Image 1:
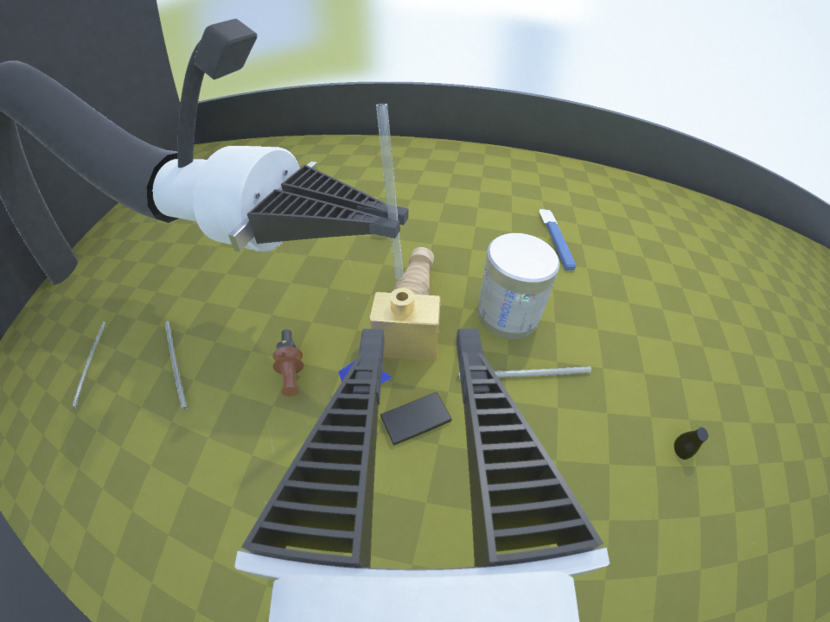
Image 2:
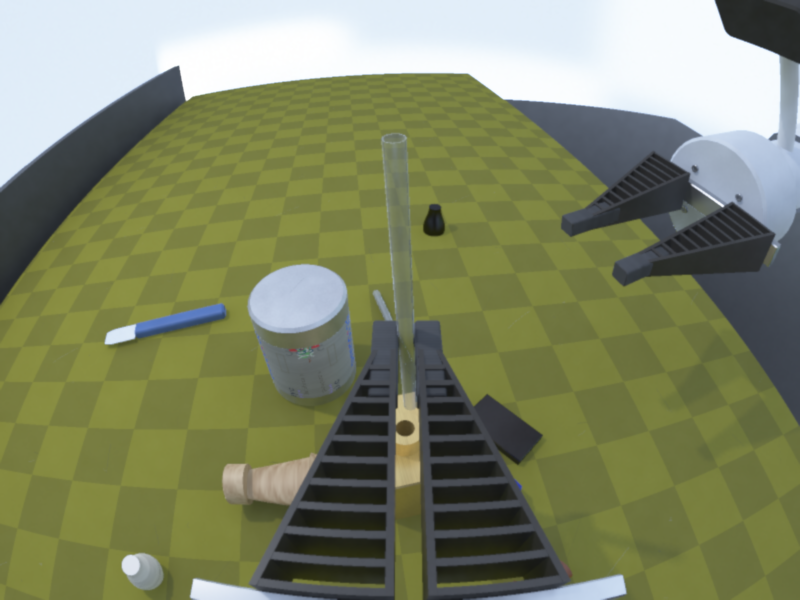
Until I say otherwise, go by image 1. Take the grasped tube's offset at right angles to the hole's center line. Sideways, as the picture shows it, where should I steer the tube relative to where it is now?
Further right
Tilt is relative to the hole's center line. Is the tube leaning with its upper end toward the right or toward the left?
Its upper end is leaning toward the left.
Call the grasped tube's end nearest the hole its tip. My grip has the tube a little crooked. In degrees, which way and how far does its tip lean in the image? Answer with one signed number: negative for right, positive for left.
-2°
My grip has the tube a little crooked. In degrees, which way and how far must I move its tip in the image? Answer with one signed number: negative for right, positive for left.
2°
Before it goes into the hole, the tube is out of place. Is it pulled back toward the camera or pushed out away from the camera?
Pulled back
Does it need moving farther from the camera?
Yes.
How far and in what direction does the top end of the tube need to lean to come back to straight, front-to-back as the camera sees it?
4° toward the camera
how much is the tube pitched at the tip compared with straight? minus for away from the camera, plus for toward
+4°
